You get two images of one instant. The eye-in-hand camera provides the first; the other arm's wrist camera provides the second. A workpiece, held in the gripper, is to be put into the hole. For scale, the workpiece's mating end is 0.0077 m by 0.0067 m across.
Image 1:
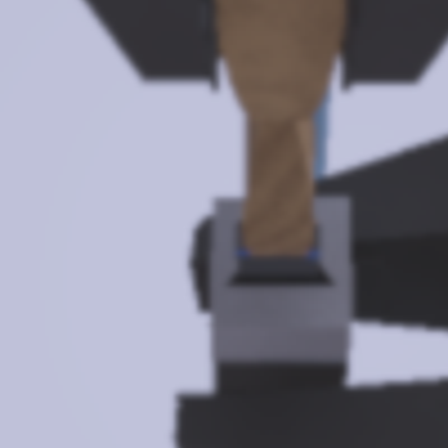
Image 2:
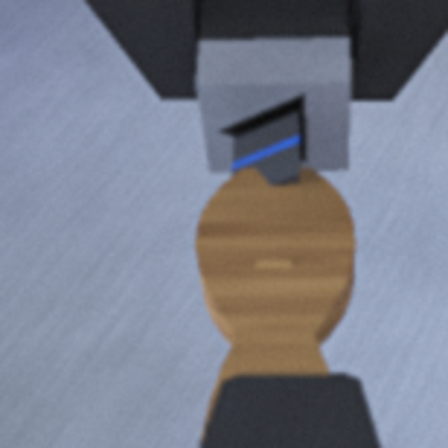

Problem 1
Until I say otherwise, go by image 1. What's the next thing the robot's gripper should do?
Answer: It's lined up and straight, so push it straight in.
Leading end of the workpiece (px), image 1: (277, 256)
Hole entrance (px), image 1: (281, 259)
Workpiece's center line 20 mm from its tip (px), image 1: (279, 123)
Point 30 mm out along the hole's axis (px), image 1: (281, 49)
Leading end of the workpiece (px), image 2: (277, 137)
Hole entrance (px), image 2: (276, 130)
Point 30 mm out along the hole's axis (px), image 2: (273, 396)
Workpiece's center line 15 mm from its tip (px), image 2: (276, 259)
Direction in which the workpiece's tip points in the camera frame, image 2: [0.00, -0.80, 0.59]
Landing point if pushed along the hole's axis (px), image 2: (277, 132)
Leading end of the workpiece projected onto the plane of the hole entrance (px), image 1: (277, 260)
